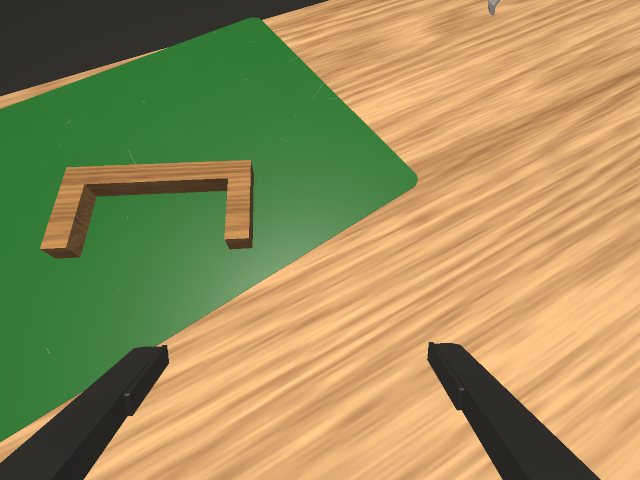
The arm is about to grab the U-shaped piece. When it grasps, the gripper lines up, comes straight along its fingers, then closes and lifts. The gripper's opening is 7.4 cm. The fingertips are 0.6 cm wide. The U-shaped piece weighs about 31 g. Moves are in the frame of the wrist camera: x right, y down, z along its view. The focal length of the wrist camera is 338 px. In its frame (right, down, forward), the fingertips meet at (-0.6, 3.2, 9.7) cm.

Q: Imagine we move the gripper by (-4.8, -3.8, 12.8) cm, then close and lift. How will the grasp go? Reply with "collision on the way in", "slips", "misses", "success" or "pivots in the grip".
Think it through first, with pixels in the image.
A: Open fingertips: (182, 231) and (294, 231)
Their height above the table: 0.9 cm
Way in: clear.
The fingers overlap it by 1.0 cm from their tips.
Width at the pads: 1.5 cm
Once gripped, the pads press on it head-on.
Weight: about 31 g
Center of mass: (160, 194)
The pads can hold that.
Answer: success

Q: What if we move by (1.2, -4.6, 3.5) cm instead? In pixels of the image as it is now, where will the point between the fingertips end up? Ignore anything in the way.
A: (337, 203)

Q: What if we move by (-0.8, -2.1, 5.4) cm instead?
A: (288, 265)

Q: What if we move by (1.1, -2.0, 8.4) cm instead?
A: (328, 262)

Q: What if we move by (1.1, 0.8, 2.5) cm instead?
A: (334, 352)

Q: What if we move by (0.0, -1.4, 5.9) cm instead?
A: (307, 279)

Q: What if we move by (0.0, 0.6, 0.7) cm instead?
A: (299, 364)

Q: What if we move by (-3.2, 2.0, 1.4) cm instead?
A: (203, 399)

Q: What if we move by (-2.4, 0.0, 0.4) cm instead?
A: (218, 347)
